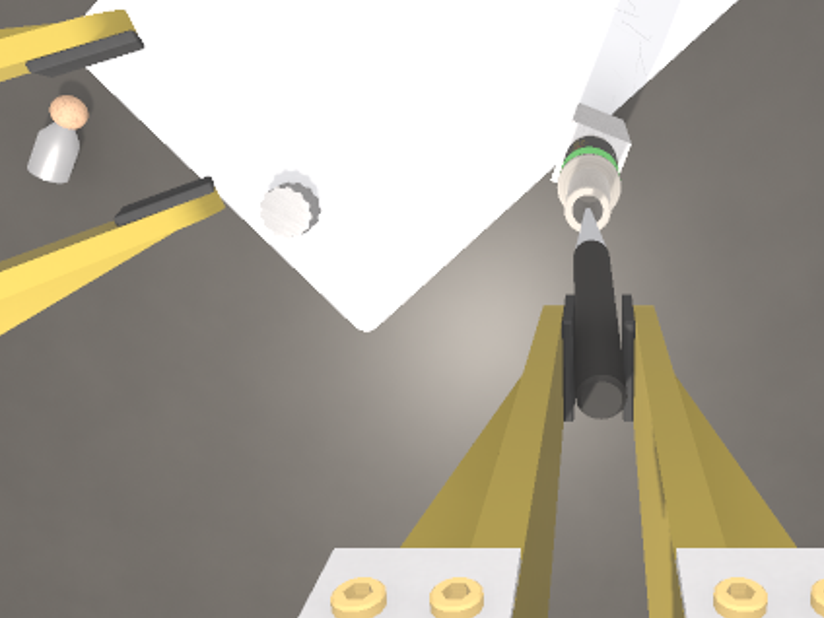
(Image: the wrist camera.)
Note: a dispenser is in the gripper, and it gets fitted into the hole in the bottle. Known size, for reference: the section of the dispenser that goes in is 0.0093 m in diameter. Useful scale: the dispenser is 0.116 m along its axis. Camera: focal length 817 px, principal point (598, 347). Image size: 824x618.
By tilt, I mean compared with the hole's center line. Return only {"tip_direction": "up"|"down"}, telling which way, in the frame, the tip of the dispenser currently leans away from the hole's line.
{"tip_direction": "up"}
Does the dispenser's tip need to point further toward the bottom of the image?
Yes
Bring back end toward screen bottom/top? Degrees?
Toward screen top, 7°
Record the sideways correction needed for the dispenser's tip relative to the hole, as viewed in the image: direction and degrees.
Right, 2°
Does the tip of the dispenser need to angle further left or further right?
Further right
